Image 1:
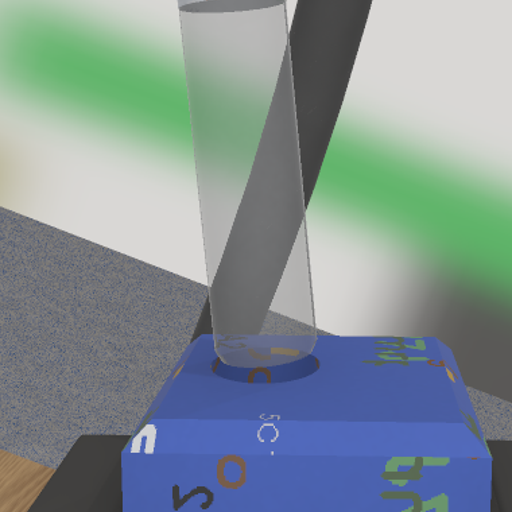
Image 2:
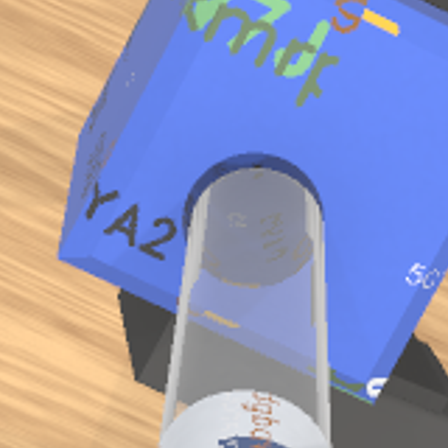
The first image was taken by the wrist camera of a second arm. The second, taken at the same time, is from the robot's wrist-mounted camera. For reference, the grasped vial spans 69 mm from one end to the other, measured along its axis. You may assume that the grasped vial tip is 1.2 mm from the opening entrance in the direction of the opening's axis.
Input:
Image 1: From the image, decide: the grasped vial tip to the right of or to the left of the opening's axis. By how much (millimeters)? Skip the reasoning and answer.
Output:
0 mm
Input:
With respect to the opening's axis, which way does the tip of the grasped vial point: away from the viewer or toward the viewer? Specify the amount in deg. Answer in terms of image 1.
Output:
2 degrees toward
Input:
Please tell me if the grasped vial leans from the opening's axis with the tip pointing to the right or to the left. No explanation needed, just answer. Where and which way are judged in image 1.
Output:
Right
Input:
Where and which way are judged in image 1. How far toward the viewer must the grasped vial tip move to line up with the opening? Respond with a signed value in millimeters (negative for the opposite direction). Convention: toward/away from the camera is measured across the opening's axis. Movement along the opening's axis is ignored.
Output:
0
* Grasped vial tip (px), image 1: (267, 353)
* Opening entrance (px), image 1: (265, 364)
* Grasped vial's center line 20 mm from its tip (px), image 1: (247, 155)
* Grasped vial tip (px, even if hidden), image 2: (257, 225)
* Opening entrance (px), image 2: (253, 220)
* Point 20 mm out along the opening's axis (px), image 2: (266, 323)
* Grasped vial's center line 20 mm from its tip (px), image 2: (250, 350)
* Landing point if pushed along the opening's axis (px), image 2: (256, 219)
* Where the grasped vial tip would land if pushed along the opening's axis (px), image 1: (267, 364)
